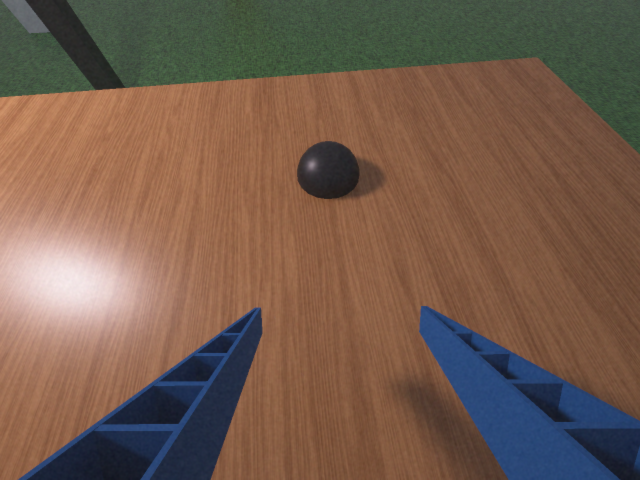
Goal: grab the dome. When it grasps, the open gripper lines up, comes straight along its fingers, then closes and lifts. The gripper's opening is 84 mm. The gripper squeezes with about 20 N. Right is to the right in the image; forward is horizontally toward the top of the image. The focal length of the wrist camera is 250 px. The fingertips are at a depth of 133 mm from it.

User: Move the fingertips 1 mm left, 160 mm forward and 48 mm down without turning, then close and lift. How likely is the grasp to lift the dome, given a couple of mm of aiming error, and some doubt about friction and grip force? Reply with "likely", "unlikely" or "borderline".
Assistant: likely

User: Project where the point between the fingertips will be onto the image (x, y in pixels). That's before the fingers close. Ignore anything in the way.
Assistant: (330, 166)

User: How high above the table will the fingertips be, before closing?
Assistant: 11 mm

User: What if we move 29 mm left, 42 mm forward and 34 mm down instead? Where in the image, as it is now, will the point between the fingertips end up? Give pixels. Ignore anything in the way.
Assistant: (295, 270)

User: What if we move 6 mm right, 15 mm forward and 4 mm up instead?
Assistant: (351, 289)

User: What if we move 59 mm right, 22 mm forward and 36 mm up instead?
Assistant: (475, 252)

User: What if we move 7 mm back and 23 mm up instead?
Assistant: (344, 324)

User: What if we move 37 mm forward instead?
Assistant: (338, 256)

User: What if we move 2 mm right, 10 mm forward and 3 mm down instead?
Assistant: (343, 303)

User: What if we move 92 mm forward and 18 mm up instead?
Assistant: (336, 168)
